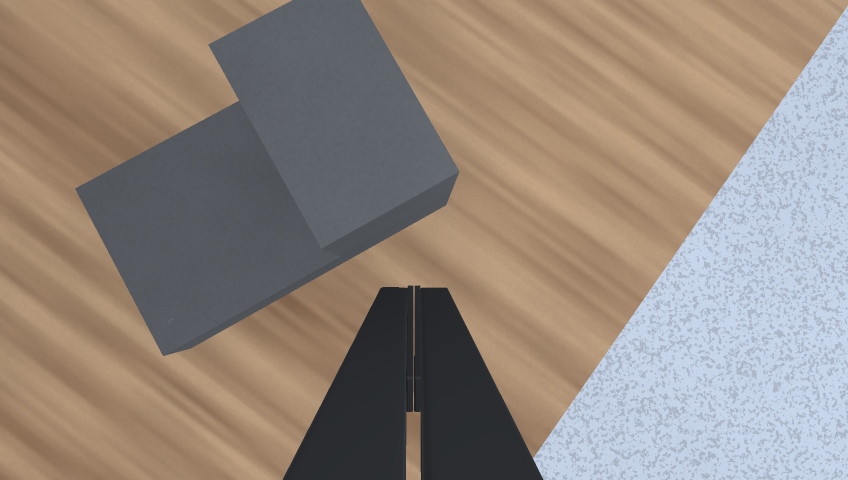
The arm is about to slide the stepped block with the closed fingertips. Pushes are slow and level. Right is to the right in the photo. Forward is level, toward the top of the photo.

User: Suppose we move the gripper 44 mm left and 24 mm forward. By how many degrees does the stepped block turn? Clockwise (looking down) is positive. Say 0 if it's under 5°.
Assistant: 36

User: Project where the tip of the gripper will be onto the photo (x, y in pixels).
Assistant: (245, 207)

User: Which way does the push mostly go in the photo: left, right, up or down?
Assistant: left

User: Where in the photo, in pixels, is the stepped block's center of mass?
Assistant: (297, 172)

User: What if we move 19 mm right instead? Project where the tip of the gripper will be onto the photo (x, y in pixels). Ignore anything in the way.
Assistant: (487, 302)

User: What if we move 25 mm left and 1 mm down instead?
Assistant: (318, 302)

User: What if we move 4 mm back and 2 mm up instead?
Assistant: (414, 319)

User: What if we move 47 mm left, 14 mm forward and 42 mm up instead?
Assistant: (160, 230)
